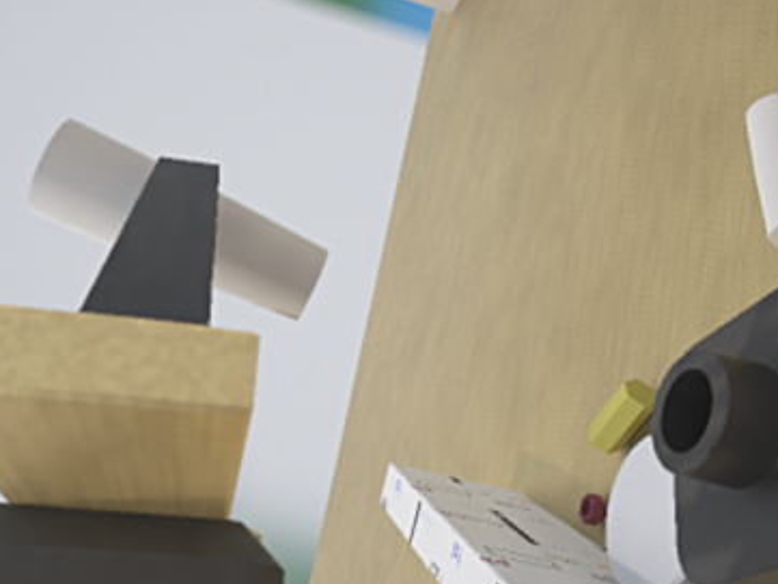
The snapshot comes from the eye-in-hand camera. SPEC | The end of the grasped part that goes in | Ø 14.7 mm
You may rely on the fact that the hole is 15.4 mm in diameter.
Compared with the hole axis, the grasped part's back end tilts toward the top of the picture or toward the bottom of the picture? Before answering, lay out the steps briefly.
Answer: Tip at [312, 285]
30 mm back along its center line: [136, 204]
If it were straight, that would be at [124, 236]
The difference has a component of 34.1 px toward the top of the picture
At about 6.47 px/mm, that's 34.1 / 6.47 = 5.3 mm
Its back end leans asin(5.3 / 30) = 10° that way, so its tip points toward the bottom of the picture
=> Up
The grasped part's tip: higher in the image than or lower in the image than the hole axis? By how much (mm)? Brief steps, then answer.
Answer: Tip at [312, 285], hole at [685, 410]
Gap along the axis ≈ 69.4 mm
Pushed straight in, it lands at [700, 387]
Its miss has a component of 26.4 px toward the top of the picture
Scale that way ≈ 5.74 px/mm
Offset = 26.4 / 5.74 = 4.6 mm
=> Higher, 4.6 mm
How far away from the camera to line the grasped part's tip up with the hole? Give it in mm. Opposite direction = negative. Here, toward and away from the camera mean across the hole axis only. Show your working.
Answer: Tip at [312, 285], hole at [685, 410]
Gap along the axis ≈ 69.4 mm
Pushed straight in, it lands at [700, 387]
Its miss has a component of 8.6 px nearer to the camera
Scale that way ≈ 3.26 px/mm
Offset = 8.6 / 3.26 = 2.6 mm
=> 2.6
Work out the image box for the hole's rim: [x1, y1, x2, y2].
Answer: [660, 368, 713, 453]
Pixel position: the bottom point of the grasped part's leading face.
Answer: [296, 320]
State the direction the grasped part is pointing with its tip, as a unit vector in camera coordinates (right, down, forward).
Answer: [0.90, 0.41, 0.15]
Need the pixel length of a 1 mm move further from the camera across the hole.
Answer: 3.2
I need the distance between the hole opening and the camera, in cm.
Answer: 15.6 cm
